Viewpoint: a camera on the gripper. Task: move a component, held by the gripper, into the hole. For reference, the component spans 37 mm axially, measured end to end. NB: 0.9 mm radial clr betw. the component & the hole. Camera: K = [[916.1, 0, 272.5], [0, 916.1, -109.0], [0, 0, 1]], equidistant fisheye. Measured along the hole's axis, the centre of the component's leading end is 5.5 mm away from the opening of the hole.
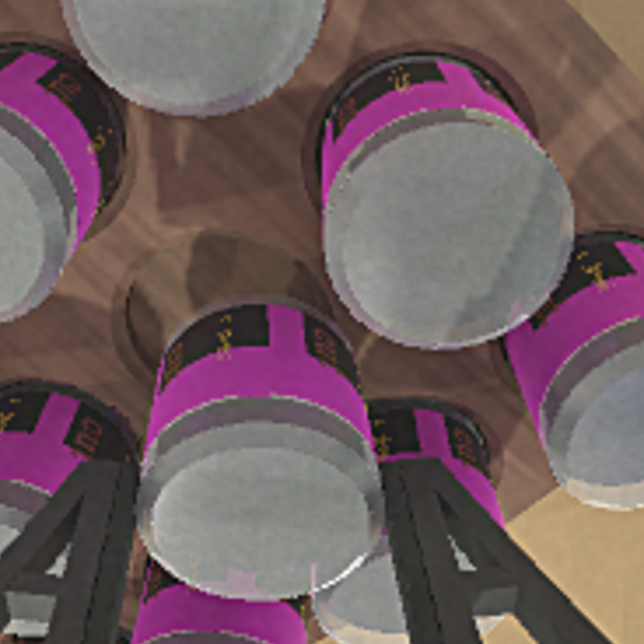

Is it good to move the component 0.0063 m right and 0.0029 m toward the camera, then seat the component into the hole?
Not yet. That move goes the wrong way. Swing the component's back end 3° left and 2° away from the camera, pivoting on its leading end. Shift the component 0.0063 m left and 0.0029 m toward the camera. Then guide it straight in.

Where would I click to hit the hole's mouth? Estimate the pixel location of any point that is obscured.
(221, 330)

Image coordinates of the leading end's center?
(258, 370)

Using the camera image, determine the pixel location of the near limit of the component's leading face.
(269, 300)

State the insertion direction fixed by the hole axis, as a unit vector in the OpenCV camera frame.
[0.04, -0.05, 1.00]

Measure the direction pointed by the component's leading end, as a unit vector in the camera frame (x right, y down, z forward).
[-0.02, -0.02, 1.00]

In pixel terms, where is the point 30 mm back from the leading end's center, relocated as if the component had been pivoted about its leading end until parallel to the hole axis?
(244, 499)

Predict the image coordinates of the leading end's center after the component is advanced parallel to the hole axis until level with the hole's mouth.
(260, 352)

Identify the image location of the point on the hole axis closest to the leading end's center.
(217, 348)

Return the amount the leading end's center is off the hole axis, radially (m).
0.0070 m
